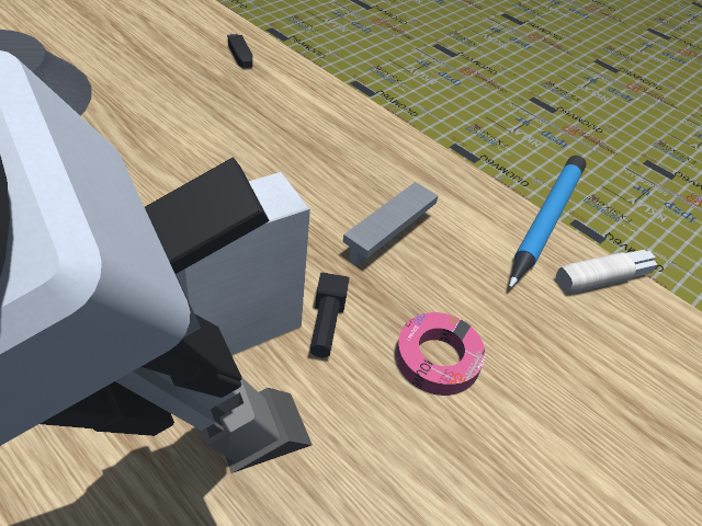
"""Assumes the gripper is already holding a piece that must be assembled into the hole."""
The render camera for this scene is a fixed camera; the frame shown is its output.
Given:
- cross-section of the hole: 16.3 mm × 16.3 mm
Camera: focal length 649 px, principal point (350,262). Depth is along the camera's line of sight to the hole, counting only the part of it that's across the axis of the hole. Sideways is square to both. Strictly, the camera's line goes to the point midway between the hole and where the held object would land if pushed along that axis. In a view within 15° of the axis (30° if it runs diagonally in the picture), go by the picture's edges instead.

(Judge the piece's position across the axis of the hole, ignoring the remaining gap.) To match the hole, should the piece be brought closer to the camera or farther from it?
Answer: Farther

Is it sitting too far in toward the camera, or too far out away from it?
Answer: Too far in toward the camera

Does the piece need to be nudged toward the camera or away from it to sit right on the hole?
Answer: Away from it
